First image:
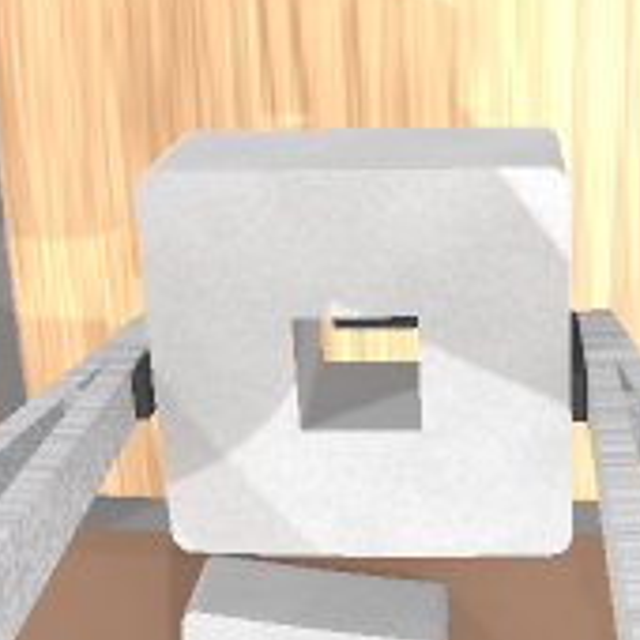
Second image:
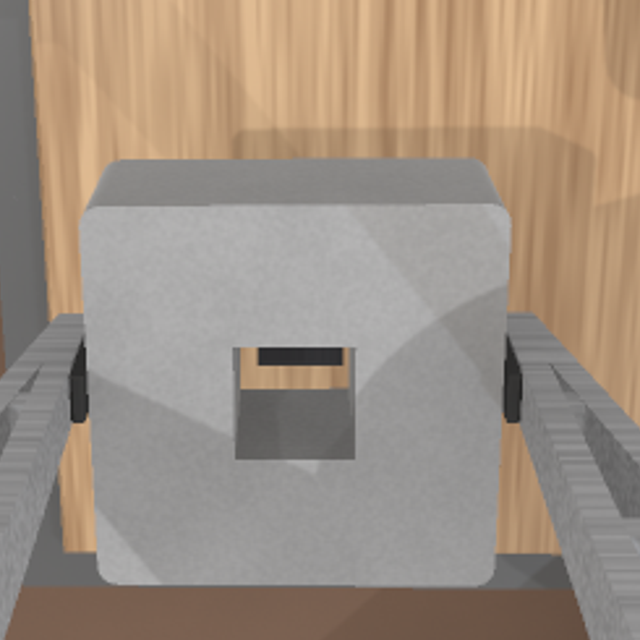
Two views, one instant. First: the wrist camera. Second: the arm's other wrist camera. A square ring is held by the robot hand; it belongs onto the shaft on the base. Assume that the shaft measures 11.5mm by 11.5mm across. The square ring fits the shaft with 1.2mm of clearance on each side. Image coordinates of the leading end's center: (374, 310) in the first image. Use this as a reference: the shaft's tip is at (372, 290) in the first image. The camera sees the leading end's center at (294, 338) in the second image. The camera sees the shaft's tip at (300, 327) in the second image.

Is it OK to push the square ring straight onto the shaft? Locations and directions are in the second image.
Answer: Yes. It's lined up and straight, so push it straight on.
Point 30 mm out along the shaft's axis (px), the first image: (346, 381)
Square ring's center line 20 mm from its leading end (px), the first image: (358, 372)
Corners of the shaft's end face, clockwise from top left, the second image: (262, 293), (337, 293), (336, 361), (263, 361)
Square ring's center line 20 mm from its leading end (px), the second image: (294, 401)
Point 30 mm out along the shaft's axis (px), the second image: (301, 422)
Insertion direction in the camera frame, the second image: [0.04, -0.34, 0.94]
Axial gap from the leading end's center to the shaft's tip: 5.7 mm
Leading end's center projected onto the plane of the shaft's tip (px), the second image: (294, 322)
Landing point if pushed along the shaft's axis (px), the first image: (378, 295)
